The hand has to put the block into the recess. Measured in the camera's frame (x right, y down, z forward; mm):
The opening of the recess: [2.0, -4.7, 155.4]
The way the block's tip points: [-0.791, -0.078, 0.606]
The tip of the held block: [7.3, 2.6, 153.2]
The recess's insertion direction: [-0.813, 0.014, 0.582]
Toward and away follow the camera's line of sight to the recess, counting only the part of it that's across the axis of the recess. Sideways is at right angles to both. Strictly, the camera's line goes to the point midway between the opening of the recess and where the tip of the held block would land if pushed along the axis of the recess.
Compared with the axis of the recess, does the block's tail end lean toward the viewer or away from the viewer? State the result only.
toward

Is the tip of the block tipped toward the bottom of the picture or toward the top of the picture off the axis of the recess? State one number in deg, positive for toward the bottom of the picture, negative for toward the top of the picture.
-5

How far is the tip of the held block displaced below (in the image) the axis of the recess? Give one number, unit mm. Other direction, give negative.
7.5

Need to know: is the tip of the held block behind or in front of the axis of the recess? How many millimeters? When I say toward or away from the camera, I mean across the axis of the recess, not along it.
1.1 mm behind
